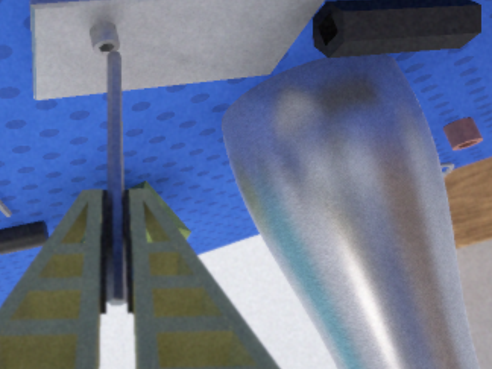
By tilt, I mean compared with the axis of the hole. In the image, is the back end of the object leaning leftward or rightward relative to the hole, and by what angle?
Leftward, 8°
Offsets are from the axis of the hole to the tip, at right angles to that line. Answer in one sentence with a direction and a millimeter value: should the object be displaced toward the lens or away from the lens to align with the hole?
It should be displaced 2.6 mm toward the lens.
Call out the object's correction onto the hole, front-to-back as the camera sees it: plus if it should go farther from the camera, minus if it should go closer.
-2.6 mm
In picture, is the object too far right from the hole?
Yes
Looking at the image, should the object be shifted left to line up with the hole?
Yes
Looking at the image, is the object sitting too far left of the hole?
No
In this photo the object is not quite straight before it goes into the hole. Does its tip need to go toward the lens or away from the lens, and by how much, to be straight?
Toward the lens, 17°
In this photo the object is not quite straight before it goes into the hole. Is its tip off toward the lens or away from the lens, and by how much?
Away from the lens, 17°
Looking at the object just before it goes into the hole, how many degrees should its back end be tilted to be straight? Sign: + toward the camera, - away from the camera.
-17°
